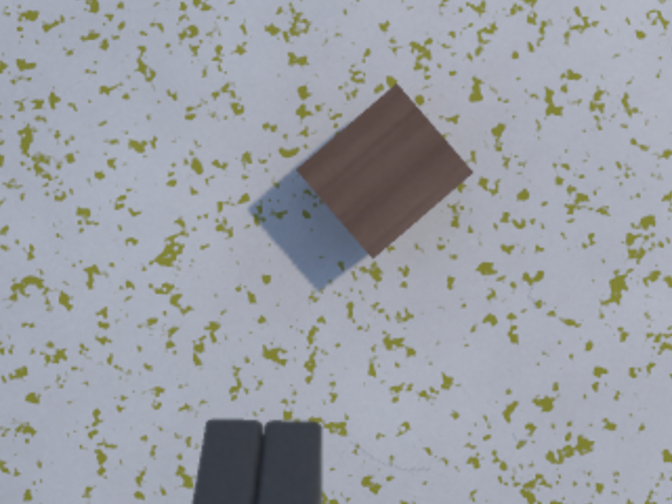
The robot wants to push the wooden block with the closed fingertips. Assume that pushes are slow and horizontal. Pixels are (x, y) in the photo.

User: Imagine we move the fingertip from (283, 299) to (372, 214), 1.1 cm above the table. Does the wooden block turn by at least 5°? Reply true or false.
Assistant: true
